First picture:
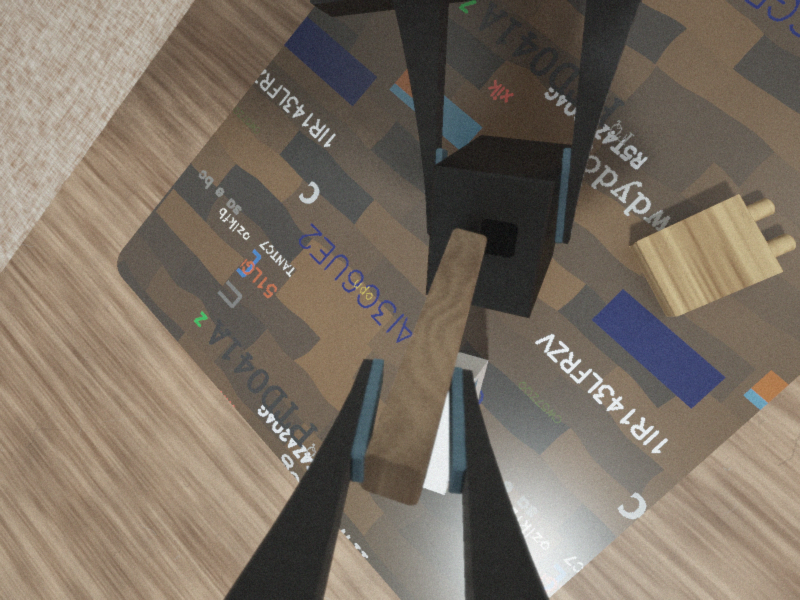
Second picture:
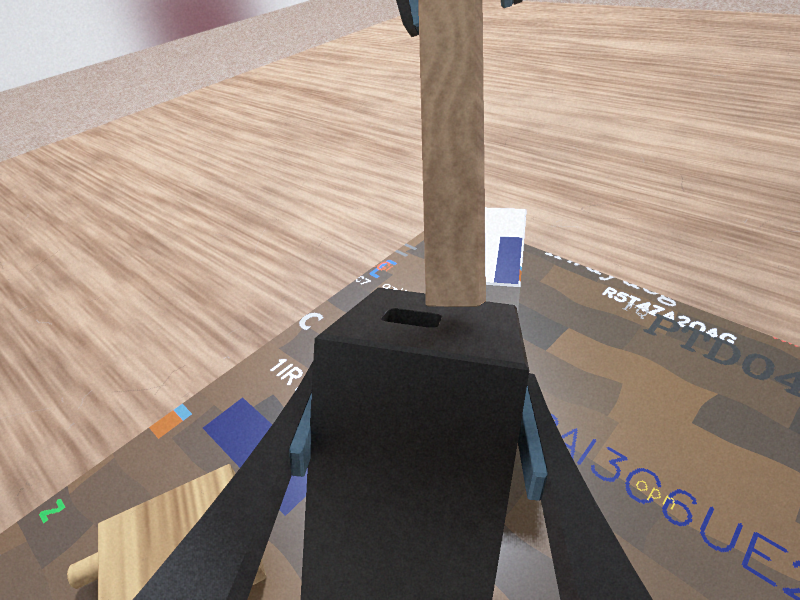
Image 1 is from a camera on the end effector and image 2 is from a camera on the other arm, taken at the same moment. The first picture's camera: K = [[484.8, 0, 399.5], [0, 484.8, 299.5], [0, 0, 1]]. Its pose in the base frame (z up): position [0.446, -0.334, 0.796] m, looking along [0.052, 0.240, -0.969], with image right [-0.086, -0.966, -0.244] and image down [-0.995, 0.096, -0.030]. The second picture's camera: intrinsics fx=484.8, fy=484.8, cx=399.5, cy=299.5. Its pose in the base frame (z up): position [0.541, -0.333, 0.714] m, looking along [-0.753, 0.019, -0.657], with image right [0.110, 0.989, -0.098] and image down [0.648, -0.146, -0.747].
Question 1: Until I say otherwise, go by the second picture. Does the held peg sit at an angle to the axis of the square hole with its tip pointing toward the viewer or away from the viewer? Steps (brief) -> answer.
If it were straight, the held peg would be seen about 77° from end-on
It's seen about 83° from end-on
Its rear end leans 83 - 77 = 6° away from the viewer, so its tip points toward the viewer
Answer: toward
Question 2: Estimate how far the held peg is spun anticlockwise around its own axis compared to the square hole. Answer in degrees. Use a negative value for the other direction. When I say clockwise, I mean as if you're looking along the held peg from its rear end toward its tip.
-9
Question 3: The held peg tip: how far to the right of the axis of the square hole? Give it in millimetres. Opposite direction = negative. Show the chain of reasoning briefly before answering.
Tip at (456, 303), square hole at (412, 317)
Gap along the axis ≈ 3.3 mm
Pushed straight in, it lands at (454, 319)
Its miss has a component of 42.6 px to the right
Scale that way ≈ 4.95 px/mm
Offset = 42.6 / 4.95 = 8.6 mm
Answer: +8.6
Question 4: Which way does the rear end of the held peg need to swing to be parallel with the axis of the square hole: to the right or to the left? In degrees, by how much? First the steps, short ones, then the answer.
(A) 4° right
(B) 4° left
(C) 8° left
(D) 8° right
Tip at (456, 303)
50 mm back along its center line: (451, 45)
If it were straight, that would be at (489, 33)
The difference has a component of 35.6 px to the left
At about 5.41 px/mm, that's 35.6 / 5.41 = 6.6 mm
Its rear end leans asin(6.6 / 50) = 8° that way, so its tip points to the right
Answer: D
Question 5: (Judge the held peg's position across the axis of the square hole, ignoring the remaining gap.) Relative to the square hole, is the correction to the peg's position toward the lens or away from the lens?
Toward the lens
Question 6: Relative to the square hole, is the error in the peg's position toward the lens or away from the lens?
Away from the lens
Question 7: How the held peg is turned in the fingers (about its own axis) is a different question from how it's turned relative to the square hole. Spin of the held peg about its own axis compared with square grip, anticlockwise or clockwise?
clockwise
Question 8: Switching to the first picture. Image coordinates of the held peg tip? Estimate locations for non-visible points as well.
(466, 246)
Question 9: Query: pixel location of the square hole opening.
(497, 238)
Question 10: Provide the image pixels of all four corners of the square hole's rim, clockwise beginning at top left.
(481, 218), (518, 224), (513, 259), (477, 252)
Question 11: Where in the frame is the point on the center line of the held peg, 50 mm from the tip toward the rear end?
(433, 351)
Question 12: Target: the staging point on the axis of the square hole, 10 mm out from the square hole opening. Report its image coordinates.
(489, 250)
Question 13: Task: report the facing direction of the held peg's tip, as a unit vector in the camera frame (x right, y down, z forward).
[0.26, -0.55, 0.79]
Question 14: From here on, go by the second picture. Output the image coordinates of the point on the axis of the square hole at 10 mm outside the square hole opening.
(416, 268)
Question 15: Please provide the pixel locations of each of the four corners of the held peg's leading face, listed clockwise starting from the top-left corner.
(423, 306), (438, 300), (487, 301), (477, 307)
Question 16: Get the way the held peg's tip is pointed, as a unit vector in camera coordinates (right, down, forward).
[0.03, 0.99, 0.10]
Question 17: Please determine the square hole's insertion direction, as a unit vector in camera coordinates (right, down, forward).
[-0.09, 0.97, 0.23]
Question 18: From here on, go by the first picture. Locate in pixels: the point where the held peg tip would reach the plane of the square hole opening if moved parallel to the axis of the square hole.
(469, 243)
